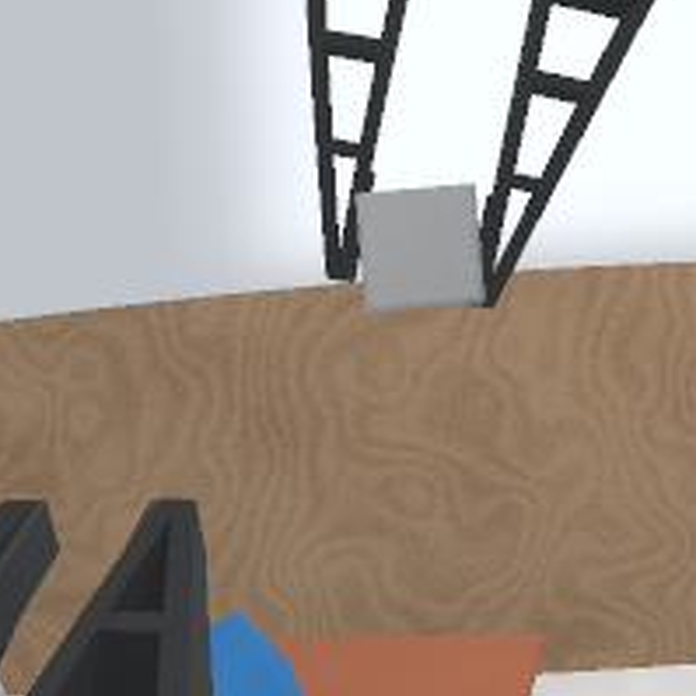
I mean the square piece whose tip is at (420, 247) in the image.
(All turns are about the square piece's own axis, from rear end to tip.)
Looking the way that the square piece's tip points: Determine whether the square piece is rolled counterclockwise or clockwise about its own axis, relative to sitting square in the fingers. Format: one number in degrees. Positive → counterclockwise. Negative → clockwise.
-15.9

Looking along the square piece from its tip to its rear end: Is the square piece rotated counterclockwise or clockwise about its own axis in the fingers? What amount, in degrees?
15.9 degrees counterclockwise
